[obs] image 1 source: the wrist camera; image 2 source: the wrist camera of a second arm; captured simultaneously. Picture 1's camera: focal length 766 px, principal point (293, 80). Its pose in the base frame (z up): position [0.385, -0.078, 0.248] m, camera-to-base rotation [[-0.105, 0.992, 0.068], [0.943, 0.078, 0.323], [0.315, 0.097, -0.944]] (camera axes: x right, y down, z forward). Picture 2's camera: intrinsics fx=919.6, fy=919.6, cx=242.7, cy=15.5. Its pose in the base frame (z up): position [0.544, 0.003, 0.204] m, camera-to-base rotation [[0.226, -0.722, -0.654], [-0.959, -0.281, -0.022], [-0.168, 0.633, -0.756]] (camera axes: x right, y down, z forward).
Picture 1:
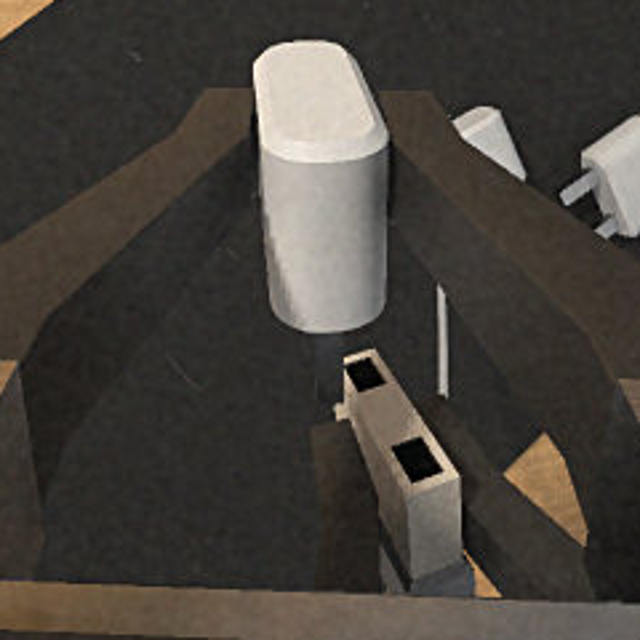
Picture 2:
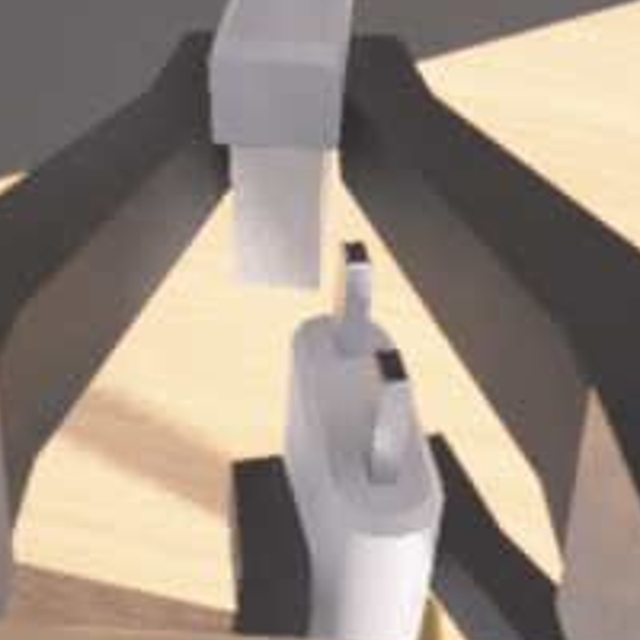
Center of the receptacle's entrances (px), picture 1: (388, 413)
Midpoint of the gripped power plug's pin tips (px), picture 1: (319, 342)
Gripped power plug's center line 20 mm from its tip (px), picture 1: (317, 243)
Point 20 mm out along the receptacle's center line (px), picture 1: (381, 322)
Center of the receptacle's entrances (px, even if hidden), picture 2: (292, 191)
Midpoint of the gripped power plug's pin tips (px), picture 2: (373, 304)
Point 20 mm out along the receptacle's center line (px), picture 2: (291, 307)
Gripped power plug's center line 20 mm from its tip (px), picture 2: (360, 411)
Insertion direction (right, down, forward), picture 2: [-0.02, -0.89, -0.46]
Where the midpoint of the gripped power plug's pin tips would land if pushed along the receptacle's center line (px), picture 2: (380, 193)
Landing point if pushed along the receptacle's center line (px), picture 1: (329, 429)
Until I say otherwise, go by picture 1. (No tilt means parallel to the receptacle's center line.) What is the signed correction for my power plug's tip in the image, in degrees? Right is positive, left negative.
4°
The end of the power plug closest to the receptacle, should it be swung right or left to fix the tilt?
It should be swung right.
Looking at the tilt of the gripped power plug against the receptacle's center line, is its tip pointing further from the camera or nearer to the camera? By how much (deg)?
3° further
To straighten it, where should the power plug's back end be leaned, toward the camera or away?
It should be leaned away from the camera.
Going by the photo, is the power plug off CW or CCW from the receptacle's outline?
It's off 14° CW.
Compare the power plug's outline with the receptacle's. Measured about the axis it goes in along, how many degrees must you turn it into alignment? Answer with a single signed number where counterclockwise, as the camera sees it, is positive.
+14 degrees
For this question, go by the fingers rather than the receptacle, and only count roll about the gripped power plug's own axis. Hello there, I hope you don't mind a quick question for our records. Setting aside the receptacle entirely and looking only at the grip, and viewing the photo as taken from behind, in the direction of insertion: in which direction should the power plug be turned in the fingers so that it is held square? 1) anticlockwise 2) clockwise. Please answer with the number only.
2
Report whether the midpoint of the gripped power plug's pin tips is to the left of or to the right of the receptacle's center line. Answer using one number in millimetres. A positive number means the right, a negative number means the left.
-10.9
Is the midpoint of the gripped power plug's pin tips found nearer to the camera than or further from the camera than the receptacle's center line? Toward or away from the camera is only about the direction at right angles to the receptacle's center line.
Nearer
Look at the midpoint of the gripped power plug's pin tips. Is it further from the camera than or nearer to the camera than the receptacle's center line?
Nearer
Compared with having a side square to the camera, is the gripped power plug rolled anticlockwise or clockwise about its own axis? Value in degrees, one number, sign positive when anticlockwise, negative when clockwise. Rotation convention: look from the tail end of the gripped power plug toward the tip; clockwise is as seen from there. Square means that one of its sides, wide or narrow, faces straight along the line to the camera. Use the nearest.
6
